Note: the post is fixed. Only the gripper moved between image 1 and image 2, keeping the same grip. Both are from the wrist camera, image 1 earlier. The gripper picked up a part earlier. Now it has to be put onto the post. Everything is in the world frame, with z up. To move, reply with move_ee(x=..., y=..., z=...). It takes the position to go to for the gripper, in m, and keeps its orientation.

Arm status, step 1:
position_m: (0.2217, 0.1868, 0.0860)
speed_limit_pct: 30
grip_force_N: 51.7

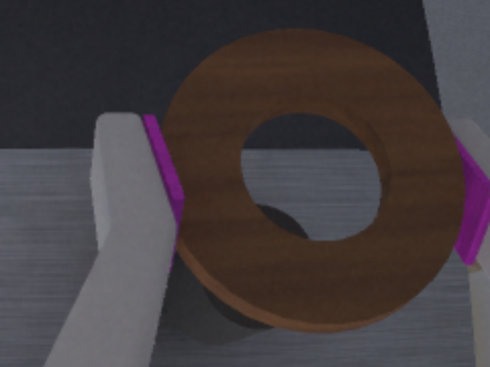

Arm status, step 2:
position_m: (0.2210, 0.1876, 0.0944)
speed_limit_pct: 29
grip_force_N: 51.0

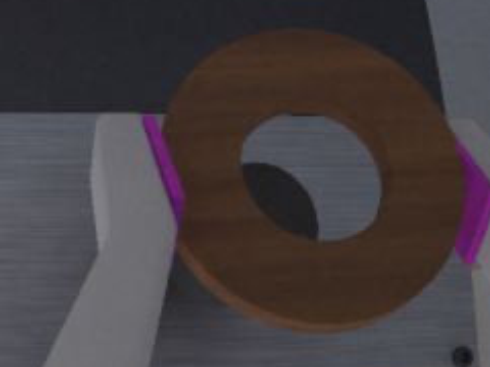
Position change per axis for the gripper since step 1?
(-0.0007, 0.0008, 0.0084)
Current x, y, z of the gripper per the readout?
(0.2210, 0.1876, 0.0944)
